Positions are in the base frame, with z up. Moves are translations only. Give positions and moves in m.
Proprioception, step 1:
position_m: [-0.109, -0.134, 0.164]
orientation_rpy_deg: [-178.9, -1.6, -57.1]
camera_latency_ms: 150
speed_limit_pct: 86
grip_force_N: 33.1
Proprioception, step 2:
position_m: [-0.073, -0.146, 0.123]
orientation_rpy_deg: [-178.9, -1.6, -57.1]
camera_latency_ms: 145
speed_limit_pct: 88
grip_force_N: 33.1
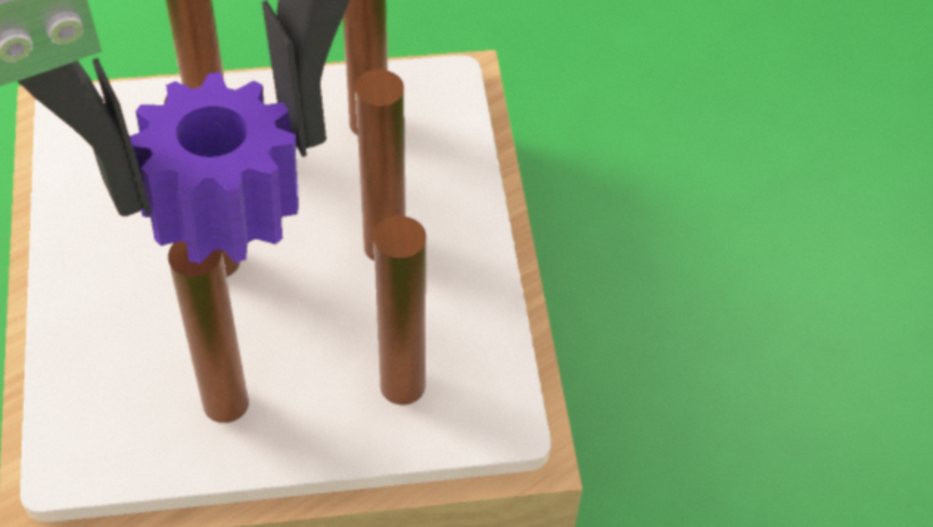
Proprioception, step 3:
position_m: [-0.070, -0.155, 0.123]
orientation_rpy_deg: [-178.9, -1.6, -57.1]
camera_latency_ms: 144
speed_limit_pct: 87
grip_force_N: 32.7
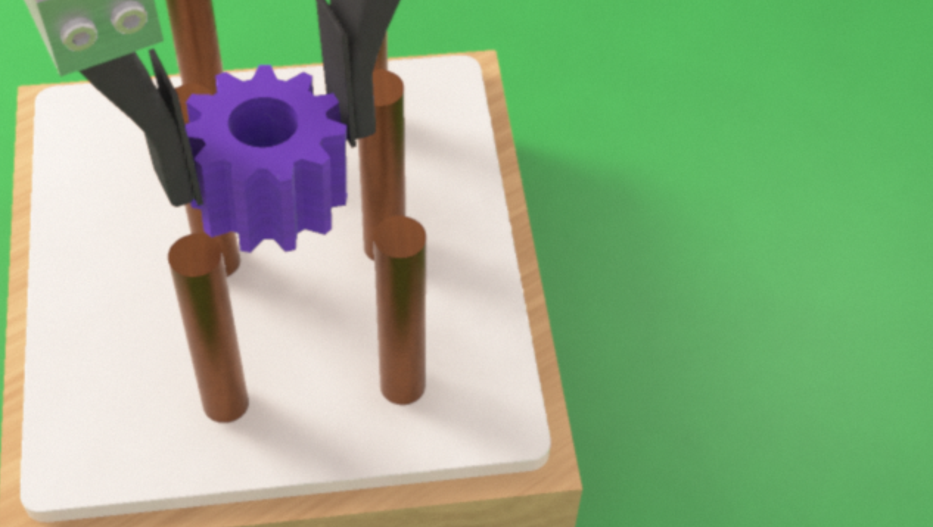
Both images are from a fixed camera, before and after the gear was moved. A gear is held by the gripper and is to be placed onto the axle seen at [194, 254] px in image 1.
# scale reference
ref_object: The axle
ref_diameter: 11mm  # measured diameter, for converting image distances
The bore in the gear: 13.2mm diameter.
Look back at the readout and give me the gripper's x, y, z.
[-0.070, -0.155, 0.123]
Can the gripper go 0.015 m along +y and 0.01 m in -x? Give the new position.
[-0.080, -0.140, 0.123]
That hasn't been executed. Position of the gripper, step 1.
[-0.109, -0.134, 0.164]
